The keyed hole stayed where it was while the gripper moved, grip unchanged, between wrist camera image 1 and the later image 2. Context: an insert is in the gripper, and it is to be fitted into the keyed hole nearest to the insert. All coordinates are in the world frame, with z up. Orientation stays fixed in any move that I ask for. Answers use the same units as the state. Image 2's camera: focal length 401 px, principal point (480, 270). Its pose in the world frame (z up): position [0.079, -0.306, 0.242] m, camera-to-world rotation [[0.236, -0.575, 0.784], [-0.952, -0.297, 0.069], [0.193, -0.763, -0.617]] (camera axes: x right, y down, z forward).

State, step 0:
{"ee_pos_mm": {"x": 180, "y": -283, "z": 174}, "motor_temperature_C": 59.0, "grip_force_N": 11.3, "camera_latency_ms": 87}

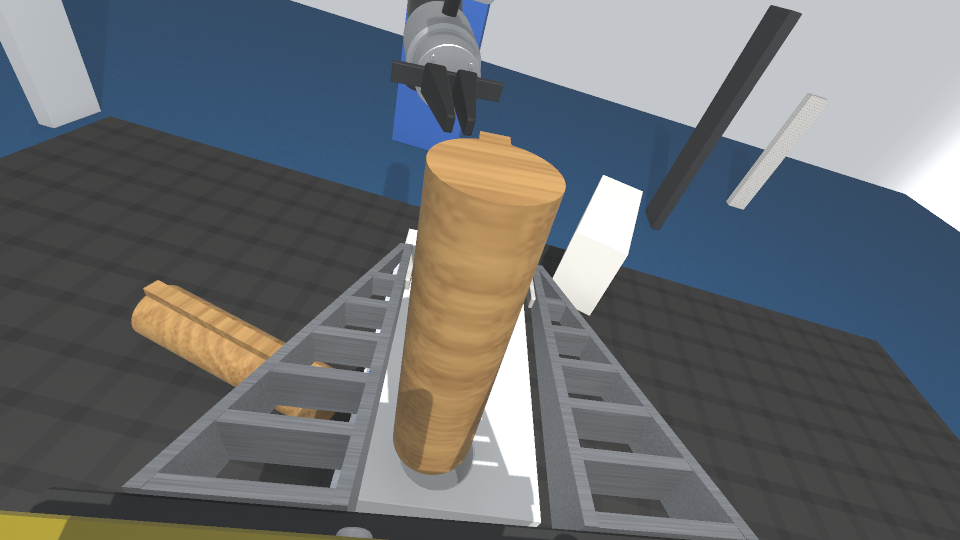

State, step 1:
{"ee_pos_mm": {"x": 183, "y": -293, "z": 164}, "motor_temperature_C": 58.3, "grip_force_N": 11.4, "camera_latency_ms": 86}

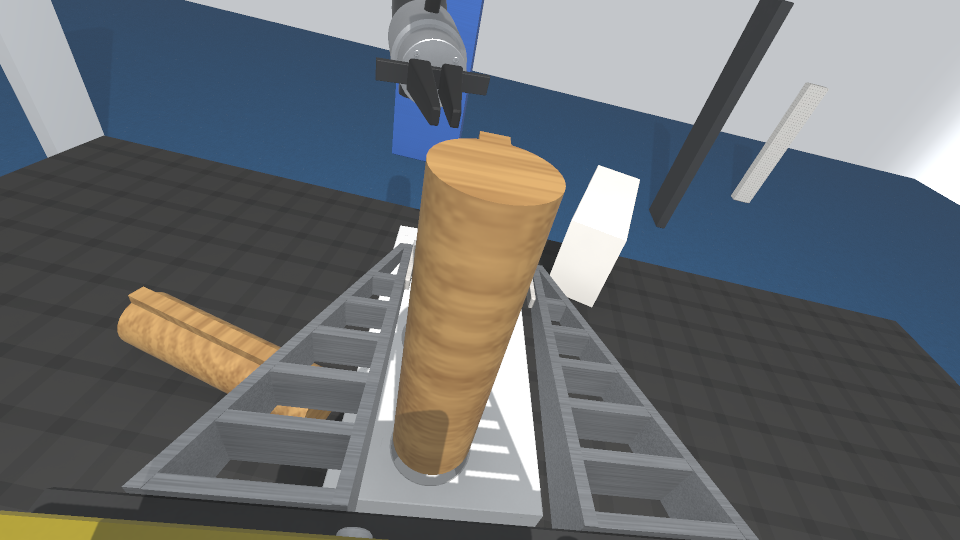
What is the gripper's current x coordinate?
183
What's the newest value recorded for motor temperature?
58.3 C
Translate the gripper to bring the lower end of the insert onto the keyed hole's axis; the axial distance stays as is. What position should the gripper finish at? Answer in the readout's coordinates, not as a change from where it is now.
{"x": 183, "y": -293, "z": 164}
